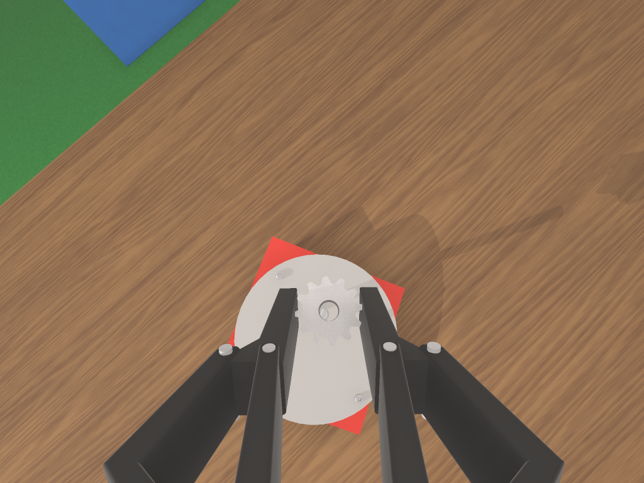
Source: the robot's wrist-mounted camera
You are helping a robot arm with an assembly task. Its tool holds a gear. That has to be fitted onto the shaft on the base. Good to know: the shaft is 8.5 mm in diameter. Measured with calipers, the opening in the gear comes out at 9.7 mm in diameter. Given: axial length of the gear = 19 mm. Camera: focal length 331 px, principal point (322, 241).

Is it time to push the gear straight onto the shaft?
No. Tilt the gear's rear end 10° right and 4° down in the image, pivoting on its leading end. Move the gear 2.7 mm down in the image. Then push it straight on.
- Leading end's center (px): (328, 311)
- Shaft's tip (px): (322, 314)
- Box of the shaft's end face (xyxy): [316, 308, 327, 320]
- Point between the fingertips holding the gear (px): (328, 307)
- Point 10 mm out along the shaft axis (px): (324, 315)
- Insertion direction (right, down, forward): [-0.16, 0.17, 0.97]
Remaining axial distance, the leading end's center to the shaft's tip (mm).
Hard to tell from nearly end-on: roughly 15 to 35 mm. A look from the side would settle it.
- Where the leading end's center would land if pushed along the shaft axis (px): (322, 309)
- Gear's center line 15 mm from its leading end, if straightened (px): (334, 312)
